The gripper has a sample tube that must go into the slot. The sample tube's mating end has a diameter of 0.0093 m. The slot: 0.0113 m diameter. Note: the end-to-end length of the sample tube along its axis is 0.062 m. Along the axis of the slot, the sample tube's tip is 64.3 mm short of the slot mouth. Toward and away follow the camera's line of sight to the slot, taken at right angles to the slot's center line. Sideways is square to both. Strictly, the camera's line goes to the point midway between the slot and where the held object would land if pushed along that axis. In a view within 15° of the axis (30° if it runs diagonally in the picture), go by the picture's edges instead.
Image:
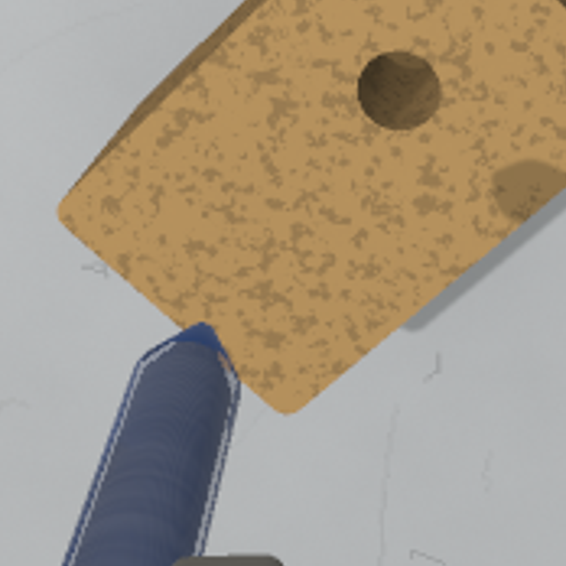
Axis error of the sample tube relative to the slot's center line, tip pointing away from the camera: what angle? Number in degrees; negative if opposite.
-3
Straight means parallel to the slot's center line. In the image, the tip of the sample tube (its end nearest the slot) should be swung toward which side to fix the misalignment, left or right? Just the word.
right
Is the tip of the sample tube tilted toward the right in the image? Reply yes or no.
no
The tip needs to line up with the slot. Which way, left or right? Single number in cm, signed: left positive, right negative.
-1.09
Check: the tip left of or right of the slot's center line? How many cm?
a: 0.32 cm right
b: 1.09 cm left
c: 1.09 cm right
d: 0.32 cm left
b
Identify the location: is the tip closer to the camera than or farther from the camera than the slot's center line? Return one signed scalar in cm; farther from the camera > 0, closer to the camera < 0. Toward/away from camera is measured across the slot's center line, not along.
0.58
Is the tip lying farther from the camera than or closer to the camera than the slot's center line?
farther
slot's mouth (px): (398, 91)
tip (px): (202, 333)
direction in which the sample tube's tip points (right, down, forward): [-0.02, -0.46, 0.89]
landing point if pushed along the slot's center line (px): (308, 100)
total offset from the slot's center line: 1.23 cm
